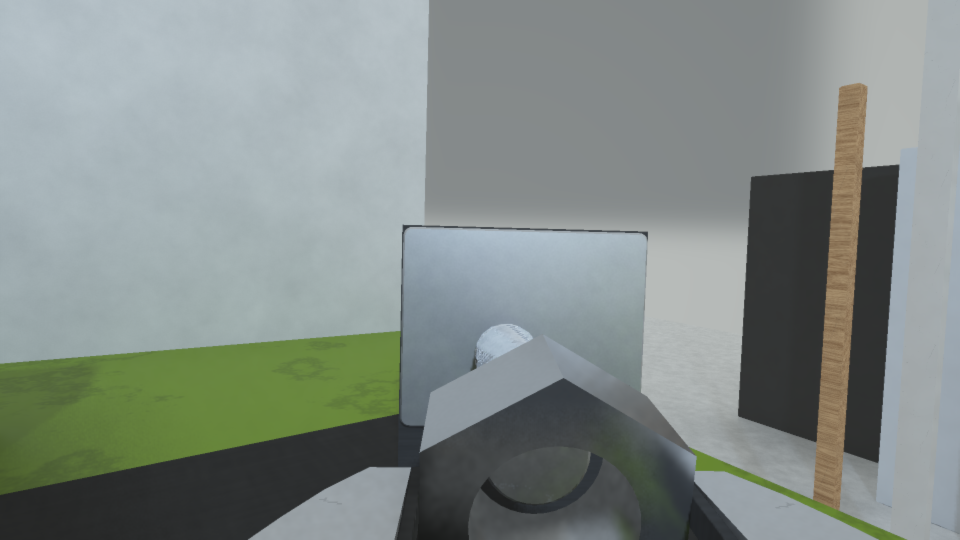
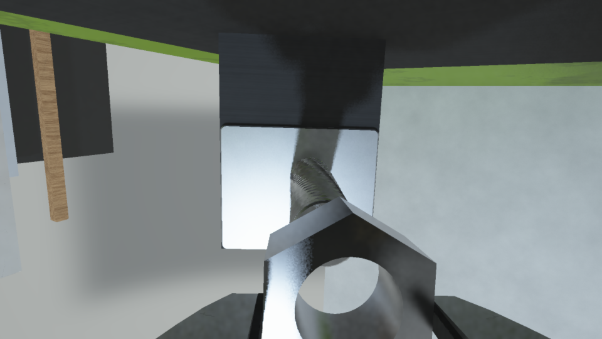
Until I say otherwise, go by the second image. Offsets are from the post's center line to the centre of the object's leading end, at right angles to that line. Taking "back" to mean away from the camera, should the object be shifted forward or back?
forward
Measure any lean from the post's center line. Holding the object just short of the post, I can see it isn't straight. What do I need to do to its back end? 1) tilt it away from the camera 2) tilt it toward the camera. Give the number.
1
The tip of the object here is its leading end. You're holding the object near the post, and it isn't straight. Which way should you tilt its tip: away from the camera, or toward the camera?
toward
